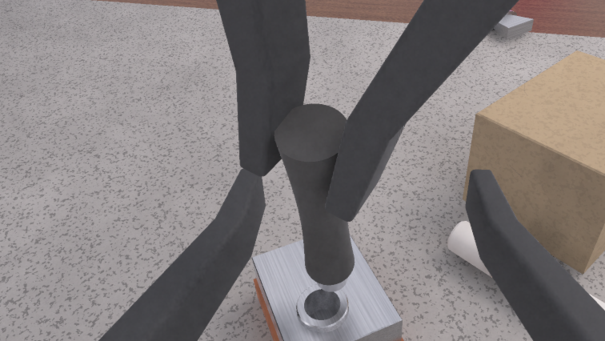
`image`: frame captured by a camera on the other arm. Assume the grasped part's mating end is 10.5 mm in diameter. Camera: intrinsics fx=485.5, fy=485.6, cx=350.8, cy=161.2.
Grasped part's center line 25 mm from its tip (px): (327, 241)
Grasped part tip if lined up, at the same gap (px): (320, 286)
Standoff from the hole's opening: 9.6 mm
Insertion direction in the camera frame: [0.03, 0.78, 0.63]
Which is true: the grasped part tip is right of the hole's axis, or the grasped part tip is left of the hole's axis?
Right
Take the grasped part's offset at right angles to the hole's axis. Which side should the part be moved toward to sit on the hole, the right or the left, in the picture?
left
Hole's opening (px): (322, 304)
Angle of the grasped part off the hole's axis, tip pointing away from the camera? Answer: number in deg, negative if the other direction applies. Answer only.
14.9
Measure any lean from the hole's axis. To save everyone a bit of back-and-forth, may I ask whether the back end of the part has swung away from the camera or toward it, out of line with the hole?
Toward
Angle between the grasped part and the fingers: 15.7°
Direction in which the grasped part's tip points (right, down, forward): [0.02, 0.59, 0.81]
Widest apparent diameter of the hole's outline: 37 px
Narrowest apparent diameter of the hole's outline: 31 px
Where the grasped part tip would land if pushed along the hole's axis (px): (333, 294)
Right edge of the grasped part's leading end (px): (347, 274)
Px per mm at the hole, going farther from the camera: 2.6
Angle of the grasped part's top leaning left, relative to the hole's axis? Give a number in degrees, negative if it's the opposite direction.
1.4
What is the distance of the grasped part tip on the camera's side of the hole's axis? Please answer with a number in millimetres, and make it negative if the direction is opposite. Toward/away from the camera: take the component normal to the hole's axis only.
-3.1
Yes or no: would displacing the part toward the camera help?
Yes
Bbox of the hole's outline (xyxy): [304, 289, 340, 320]
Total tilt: 14.9°
